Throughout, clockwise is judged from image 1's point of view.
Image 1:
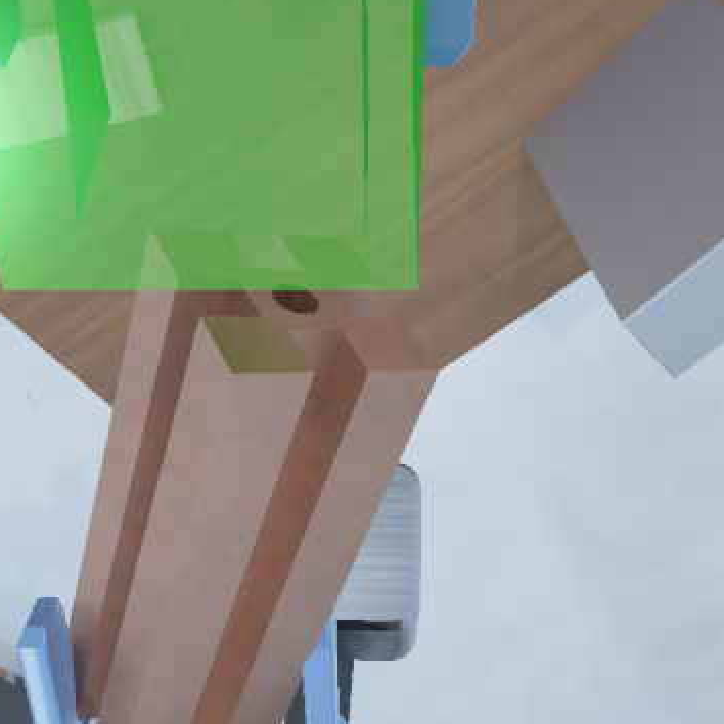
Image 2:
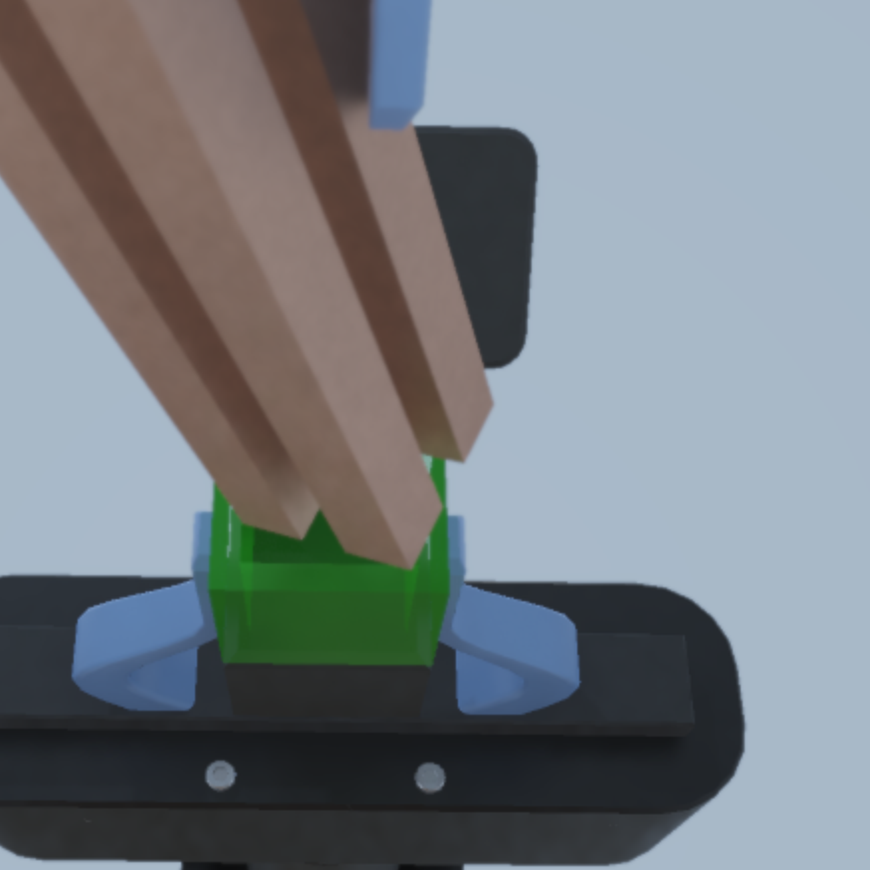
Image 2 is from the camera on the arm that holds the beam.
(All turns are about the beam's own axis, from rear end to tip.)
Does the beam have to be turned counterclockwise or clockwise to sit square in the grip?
clockwise
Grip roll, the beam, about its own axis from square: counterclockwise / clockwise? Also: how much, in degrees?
counterclockwise, 27.0 deg
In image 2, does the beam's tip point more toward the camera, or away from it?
away
